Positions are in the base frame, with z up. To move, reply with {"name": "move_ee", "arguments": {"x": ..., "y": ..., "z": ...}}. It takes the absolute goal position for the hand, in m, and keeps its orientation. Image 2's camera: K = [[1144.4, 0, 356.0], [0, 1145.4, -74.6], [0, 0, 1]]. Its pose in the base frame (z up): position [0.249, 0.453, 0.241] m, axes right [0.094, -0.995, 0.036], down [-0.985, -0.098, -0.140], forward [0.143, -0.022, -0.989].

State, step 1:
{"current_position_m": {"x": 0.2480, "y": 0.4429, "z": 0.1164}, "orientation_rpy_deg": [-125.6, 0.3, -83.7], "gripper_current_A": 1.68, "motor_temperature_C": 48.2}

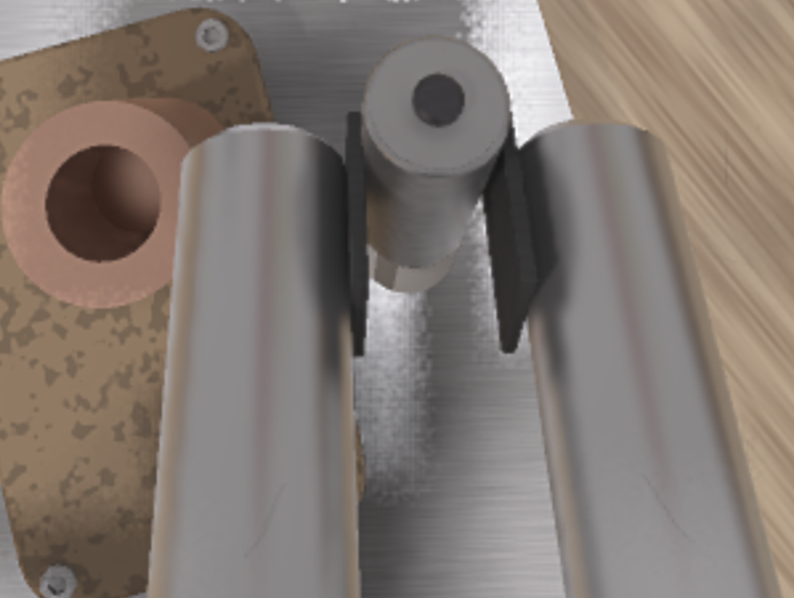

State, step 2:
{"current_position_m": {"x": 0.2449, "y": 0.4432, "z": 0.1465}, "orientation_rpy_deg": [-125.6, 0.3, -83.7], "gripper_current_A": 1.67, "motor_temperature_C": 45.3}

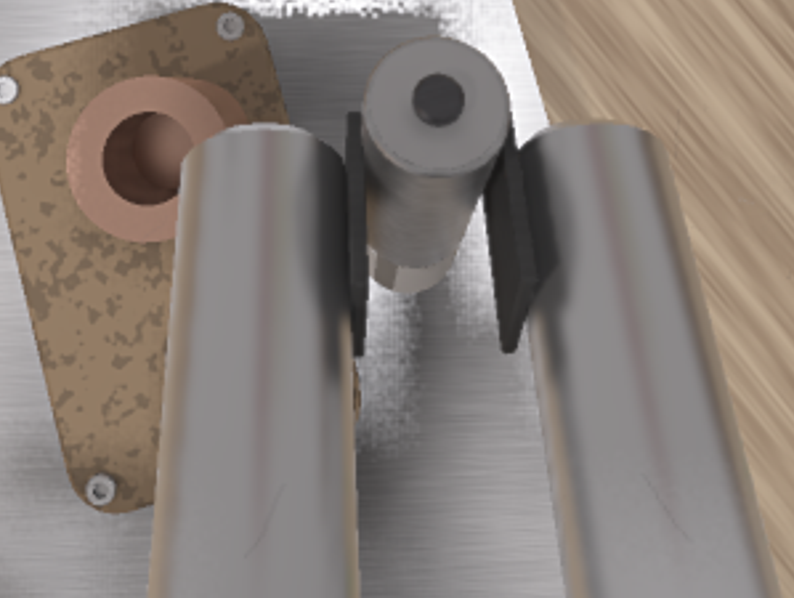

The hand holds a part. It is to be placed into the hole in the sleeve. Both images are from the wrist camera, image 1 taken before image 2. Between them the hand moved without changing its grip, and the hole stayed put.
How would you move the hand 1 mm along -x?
{"name": "move_ee", "arguments": {"x": 0.2439, "y": 0.4432, "z": 0.1465}}
